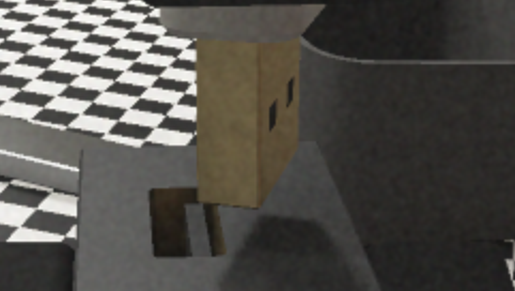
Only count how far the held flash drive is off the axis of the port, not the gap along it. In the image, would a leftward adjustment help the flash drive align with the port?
Yes
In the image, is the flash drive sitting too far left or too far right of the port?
Right
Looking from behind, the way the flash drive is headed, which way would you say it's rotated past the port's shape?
Clockwise.
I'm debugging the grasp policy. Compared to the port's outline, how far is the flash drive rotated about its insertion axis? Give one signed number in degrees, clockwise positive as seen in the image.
20.4°
